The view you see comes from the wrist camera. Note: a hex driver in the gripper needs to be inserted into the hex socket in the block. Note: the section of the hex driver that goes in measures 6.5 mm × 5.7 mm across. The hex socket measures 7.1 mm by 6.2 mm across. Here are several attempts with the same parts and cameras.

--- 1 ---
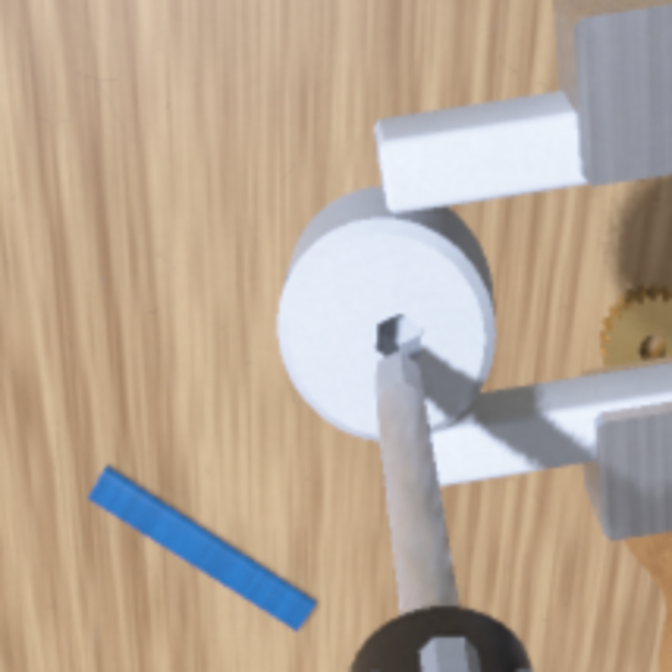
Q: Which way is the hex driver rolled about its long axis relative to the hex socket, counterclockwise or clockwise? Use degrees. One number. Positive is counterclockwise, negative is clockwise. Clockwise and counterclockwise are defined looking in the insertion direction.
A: -3
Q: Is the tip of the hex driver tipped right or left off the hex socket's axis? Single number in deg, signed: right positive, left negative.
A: -5

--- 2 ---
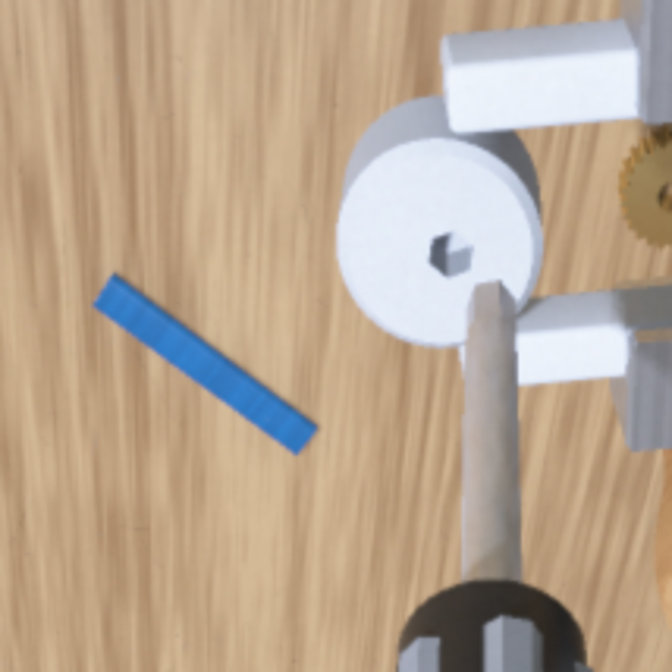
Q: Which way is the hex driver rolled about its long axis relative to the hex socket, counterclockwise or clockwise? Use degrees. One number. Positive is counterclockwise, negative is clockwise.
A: -10
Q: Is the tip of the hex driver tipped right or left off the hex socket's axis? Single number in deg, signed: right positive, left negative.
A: 0

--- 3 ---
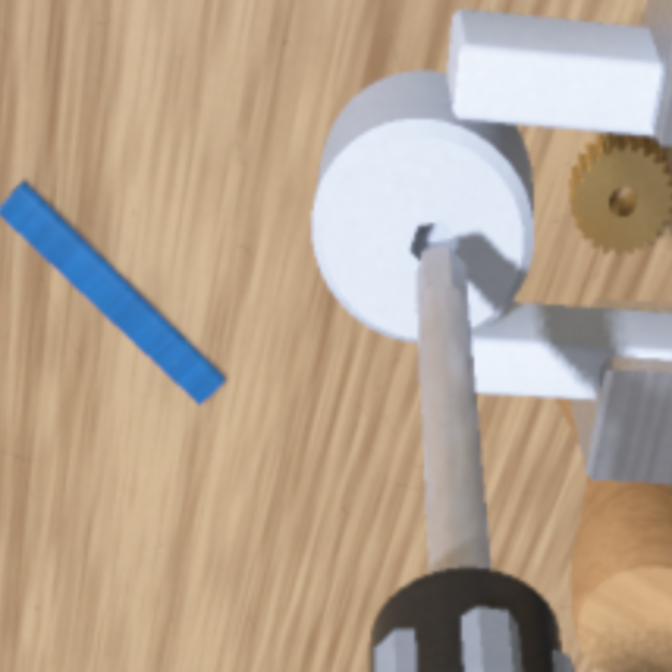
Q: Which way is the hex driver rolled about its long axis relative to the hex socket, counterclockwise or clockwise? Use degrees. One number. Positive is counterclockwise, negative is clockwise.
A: -1
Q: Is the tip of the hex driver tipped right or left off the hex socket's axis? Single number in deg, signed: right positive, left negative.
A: -4

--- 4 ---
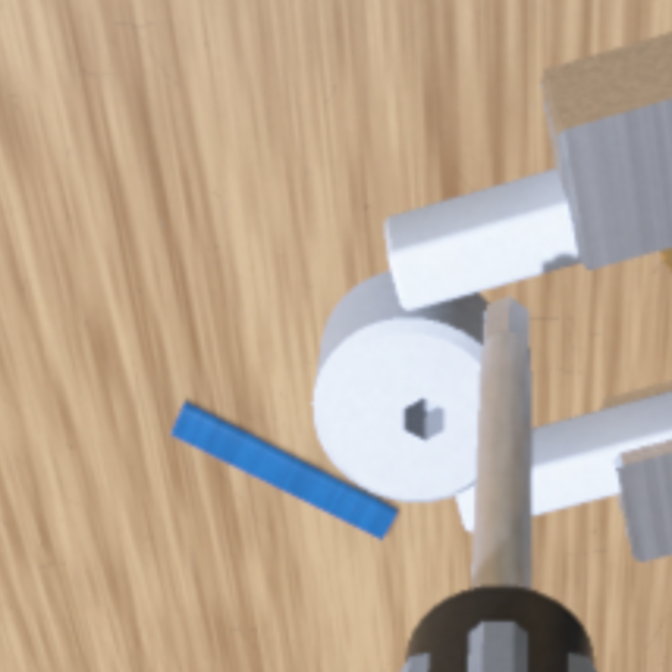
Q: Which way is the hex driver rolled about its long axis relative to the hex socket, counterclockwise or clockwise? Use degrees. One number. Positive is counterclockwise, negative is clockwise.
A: -7
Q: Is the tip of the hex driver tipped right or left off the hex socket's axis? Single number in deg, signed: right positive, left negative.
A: 1

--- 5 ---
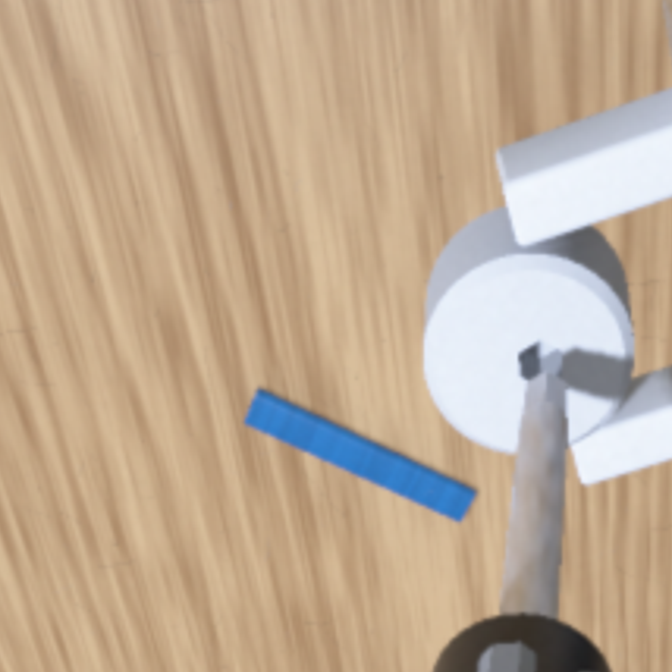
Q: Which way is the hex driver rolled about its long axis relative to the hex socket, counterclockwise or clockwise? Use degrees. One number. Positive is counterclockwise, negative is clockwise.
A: -3
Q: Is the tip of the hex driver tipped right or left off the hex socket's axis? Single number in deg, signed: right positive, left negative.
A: 3

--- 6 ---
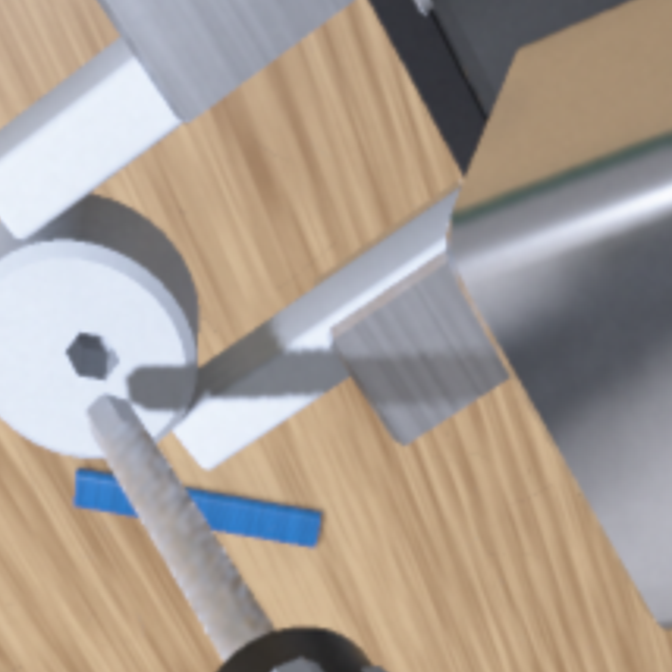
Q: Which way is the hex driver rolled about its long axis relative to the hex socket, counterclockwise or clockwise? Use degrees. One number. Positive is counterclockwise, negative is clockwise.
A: -16
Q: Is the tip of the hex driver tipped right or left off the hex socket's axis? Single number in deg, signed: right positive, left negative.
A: -16

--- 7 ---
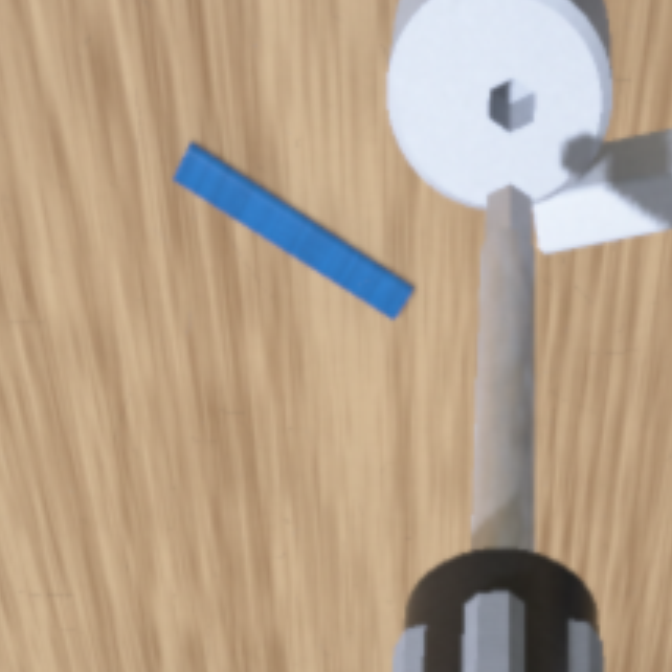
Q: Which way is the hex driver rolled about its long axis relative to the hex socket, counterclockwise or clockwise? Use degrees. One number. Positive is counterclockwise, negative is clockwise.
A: 0
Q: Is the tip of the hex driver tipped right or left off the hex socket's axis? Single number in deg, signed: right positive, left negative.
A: 0

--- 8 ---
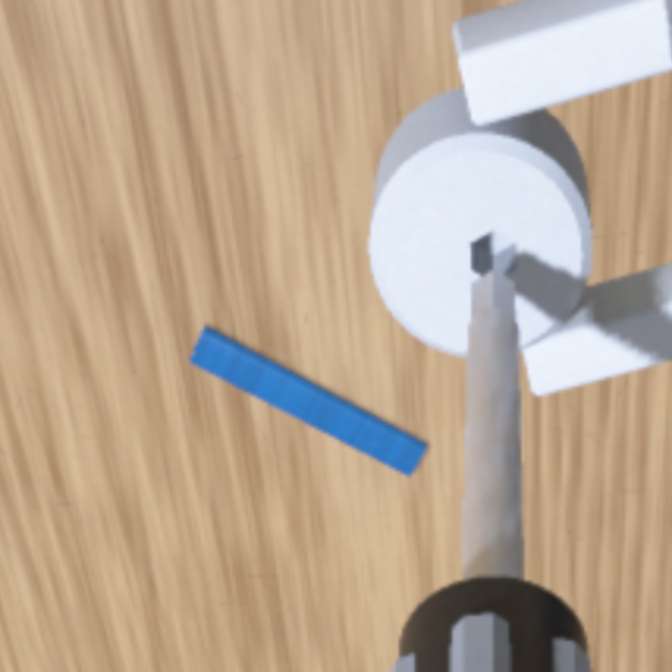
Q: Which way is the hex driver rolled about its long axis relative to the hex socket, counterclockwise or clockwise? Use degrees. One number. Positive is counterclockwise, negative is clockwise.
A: 0
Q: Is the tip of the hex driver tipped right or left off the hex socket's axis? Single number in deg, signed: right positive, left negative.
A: 0
